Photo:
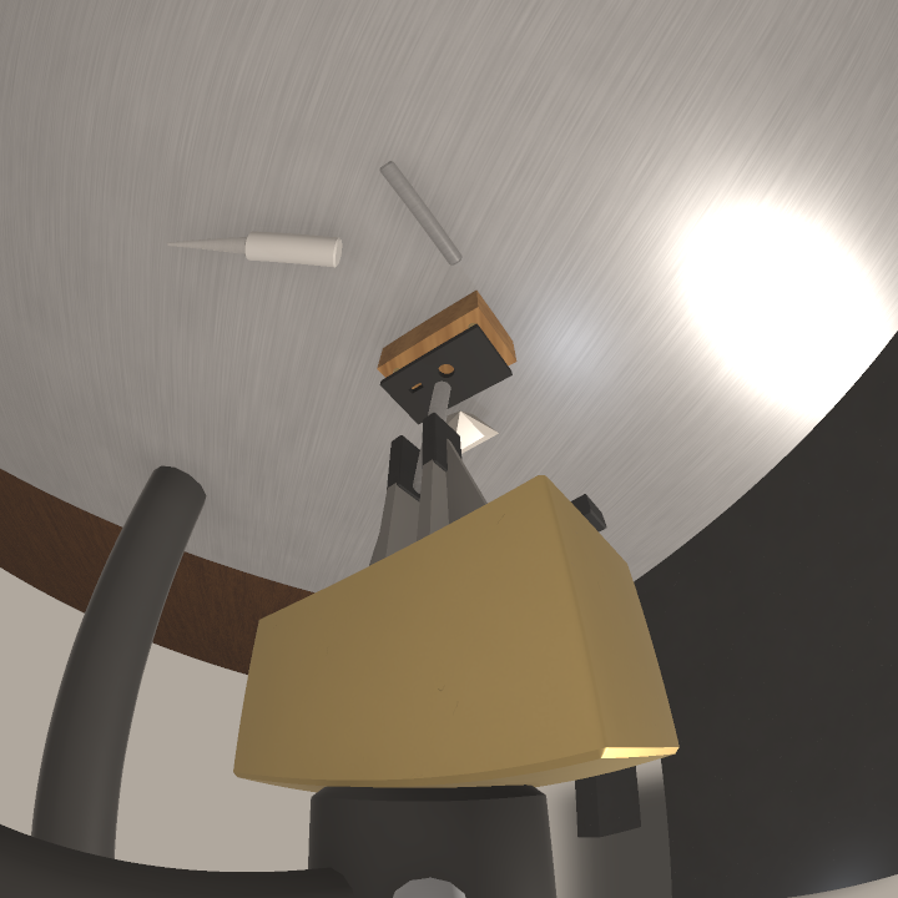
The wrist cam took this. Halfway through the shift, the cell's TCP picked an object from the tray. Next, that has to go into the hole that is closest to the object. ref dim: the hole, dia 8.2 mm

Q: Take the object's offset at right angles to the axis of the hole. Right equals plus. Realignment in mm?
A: 1.2 mm

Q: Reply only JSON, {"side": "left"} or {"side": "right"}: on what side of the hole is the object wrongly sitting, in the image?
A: {"side": "left"}

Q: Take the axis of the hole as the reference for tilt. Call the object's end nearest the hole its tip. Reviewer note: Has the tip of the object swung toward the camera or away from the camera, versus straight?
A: The tip has swung 5° toward the camera.

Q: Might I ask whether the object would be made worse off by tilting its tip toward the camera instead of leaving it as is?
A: Yes

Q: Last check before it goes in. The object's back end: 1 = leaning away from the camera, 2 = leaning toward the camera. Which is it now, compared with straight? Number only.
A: 1

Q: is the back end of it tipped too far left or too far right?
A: left
